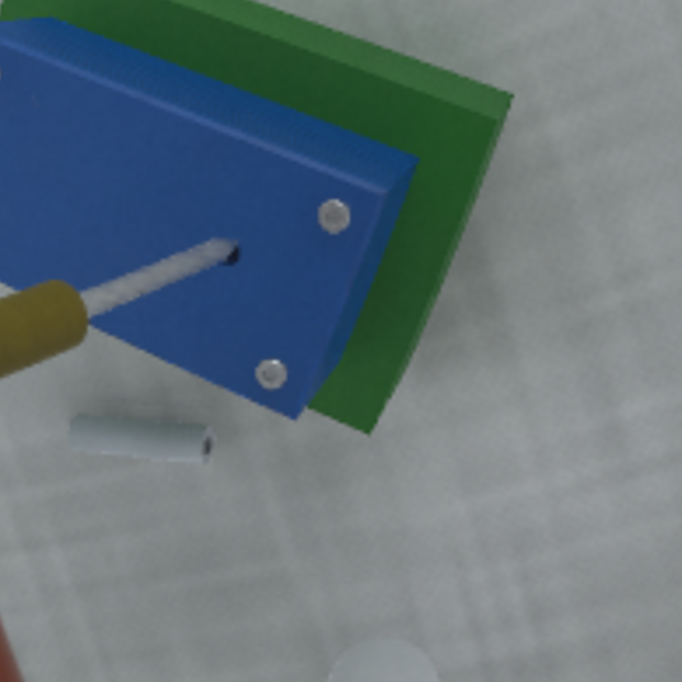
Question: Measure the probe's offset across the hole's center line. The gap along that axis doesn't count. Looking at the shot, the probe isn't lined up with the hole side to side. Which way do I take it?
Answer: Left
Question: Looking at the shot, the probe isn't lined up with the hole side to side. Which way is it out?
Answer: Right
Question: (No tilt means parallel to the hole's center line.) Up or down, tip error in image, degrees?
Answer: Up 3°
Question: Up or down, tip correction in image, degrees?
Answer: Down 3°
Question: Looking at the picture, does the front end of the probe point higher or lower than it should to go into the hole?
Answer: higher
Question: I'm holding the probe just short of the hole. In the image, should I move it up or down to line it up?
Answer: down
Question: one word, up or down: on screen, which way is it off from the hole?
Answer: up
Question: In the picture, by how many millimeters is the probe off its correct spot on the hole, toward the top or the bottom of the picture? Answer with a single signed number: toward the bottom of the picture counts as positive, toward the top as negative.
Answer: -3.9 mm
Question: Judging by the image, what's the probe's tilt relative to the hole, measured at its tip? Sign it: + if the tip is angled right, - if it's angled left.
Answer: 16°
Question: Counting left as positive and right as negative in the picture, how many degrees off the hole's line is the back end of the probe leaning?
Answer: 16°
